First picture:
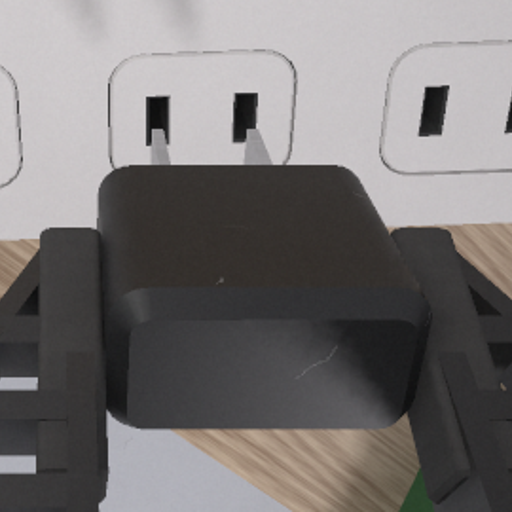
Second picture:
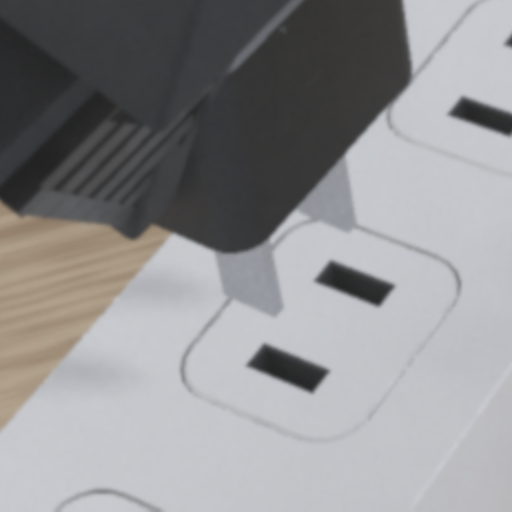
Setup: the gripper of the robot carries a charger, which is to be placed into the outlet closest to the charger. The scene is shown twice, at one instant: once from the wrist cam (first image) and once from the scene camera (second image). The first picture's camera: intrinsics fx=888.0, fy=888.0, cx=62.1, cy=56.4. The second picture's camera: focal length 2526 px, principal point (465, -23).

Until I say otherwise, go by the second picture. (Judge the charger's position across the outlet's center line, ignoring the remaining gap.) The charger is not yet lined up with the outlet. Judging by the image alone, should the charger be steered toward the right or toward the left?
Toward the right

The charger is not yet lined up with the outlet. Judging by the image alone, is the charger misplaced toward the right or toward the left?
Toward the left

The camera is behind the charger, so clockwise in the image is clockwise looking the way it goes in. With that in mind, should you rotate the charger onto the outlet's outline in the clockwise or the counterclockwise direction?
Rotate it in the counterclockwise direction.
